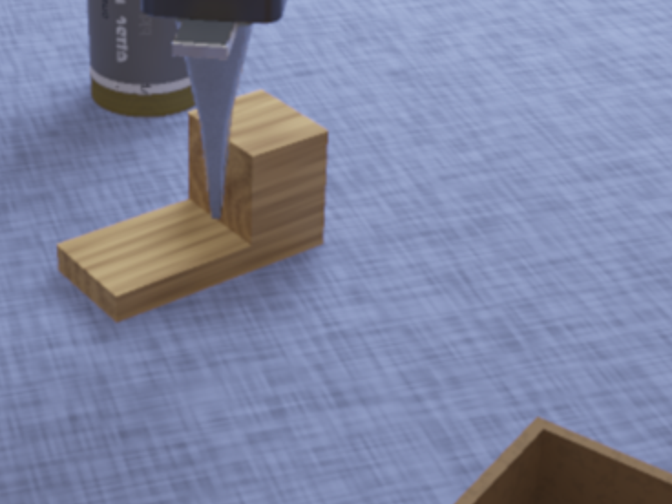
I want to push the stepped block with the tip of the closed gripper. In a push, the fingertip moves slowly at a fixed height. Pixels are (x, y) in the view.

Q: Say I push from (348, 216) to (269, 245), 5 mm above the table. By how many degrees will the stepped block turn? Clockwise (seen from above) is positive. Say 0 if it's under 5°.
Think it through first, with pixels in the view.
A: In the view, it goes mostly left.
The center of mass is at (227, 201). Projected to the push's height, it's at (227, 234).
The push's line passes below the center of mass.
Pushing left, below the center of mass, turns it clockwise.
Answer: 25
